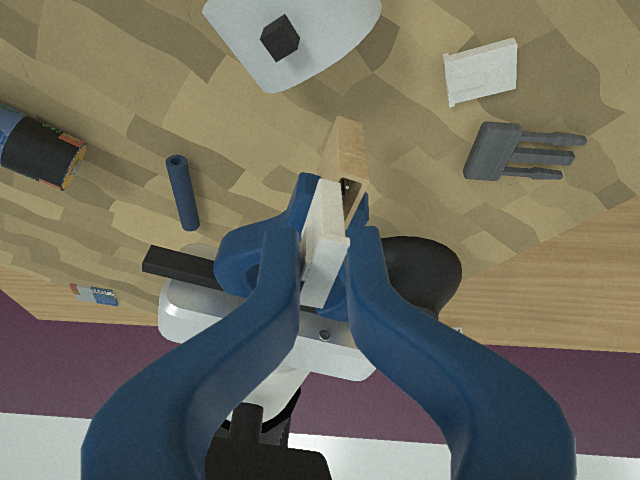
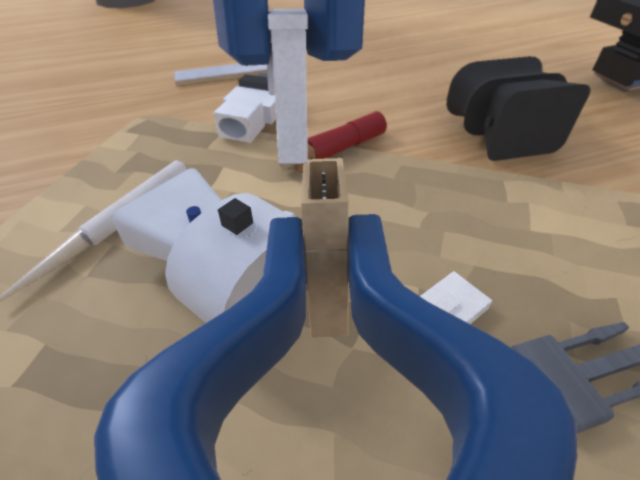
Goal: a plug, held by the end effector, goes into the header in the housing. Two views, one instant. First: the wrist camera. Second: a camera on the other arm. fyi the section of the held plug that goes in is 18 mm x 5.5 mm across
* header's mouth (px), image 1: (339, 207)
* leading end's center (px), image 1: (320, 209)
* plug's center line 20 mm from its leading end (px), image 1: (321, 261)
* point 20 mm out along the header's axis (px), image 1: (339, 256)
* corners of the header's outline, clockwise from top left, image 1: (340, 176), (363, 183), (338, 235), (318, 230)
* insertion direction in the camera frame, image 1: [0.03, -0.63, 0.77]
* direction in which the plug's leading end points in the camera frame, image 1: [-0.01, -0.63, 0.78]
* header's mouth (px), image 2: (323, 178)
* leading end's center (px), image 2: (293, 148)
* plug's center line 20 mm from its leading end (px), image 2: (289, 40)
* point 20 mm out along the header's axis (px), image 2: (320, 78)
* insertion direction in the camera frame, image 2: [0.04, 0.83, 0.55]
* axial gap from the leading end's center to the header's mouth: 6.2 mm
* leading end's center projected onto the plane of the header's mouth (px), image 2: (295, 175)
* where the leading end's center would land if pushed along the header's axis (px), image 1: (320, 196)
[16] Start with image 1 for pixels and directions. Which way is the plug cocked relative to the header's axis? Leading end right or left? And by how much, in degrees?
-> left, 3 deg
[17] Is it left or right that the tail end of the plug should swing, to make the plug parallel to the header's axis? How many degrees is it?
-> left, 3 deg
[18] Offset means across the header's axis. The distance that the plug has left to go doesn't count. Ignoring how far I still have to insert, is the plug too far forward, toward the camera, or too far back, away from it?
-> It's too far forward.
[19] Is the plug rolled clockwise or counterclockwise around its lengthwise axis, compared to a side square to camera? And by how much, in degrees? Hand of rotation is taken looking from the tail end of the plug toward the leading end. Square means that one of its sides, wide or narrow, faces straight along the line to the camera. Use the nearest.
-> clockwise, 17 deg
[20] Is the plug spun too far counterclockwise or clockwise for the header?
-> Counterclockwise
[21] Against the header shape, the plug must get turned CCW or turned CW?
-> CW
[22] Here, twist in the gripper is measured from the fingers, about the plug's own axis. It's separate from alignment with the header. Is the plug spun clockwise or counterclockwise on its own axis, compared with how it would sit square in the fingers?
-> clockwise
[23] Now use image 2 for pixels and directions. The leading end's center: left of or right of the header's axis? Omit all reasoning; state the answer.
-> left
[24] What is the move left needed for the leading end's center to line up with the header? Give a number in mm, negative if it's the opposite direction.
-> -6.0
